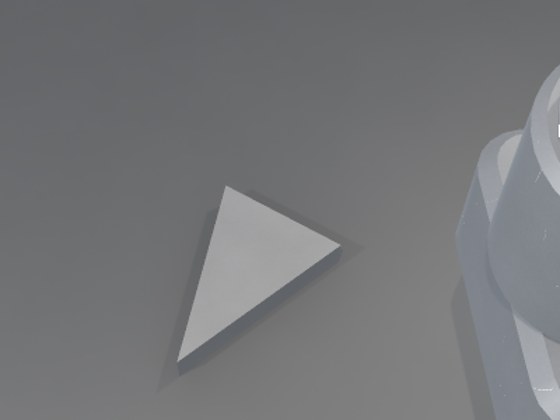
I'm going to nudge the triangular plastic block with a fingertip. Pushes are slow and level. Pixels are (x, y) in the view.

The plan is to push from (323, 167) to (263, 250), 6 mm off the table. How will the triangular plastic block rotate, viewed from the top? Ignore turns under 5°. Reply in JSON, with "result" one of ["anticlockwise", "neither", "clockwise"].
{"result": "neither"}
